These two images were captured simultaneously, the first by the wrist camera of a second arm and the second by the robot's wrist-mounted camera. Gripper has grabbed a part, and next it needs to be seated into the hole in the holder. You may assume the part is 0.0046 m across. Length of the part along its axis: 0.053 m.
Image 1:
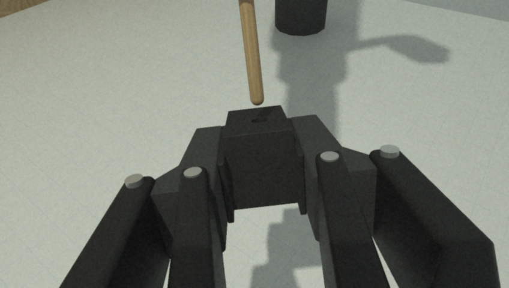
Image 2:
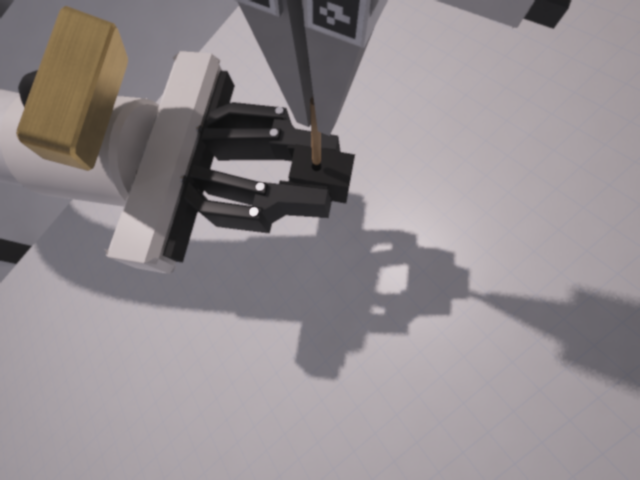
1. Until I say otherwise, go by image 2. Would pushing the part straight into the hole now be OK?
Yes. It's lined up and straight, so slide it straight in.
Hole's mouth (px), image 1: (259, 120)
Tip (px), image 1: (258, 105)
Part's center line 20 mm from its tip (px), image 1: (250, 41)
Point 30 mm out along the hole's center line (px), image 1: (248, 24)
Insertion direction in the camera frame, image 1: [0.11, 0.94, 0.32]
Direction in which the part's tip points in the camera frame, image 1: [0.11, 0.94, 0.32]
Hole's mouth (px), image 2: (316, 166)
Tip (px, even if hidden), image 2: (316, 162)
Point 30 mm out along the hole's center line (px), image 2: (316, 137)
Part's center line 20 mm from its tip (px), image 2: (316, 143)
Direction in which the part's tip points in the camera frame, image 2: [0.00, 0.27, 0.96]
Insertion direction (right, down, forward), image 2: [0.00, 0.27, 0.96]
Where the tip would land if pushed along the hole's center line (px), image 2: (316, 166)
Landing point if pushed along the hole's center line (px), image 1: (259, 120)

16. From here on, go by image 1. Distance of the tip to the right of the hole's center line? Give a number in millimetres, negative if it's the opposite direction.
0.0
